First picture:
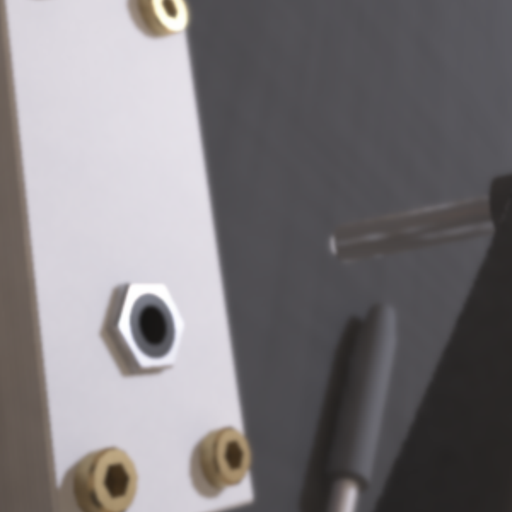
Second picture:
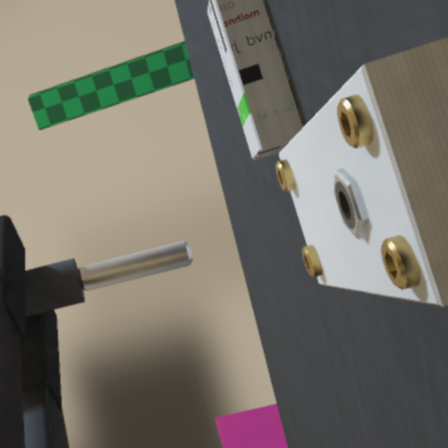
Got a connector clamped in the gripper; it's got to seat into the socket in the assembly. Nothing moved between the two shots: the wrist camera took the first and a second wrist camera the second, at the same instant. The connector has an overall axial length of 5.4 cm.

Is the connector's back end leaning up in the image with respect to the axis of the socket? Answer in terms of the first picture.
no

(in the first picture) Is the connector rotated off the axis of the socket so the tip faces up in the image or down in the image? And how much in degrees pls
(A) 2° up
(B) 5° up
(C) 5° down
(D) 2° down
B

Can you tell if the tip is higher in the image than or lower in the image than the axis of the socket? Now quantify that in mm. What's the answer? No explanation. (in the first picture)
higher, 2.8 mm

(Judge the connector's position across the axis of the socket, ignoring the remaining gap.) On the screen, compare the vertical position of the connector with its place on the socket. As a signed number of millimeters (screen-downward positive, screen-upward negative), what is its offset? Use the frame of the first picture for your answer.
-2.8 mm

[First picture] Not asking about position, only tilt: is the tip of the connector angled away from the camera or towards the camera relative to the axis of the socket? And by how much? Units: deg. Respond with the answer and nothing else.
towards, 1°

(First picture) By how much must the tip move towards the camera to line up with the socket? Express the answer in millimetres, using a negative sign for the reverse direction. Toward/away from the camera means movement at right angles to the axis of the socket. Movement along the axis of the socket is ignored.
0.0
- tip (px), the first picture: (338,244)
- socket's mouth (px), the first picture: (152,325)
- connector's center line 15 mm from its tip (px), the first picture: (474,217)
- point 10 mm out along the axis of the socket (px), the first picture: (234,302)
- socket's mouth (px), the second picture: (345,205)
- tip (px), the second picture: (190,252)
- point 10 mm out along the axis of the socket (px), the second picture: (275,224)
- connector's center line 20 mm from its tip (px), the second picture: (67,283)
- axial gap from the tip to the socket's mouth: 23.0 mm
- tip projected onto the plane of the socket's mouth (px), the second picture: (341,209)
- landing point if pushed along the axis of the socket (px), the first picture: (146,299)
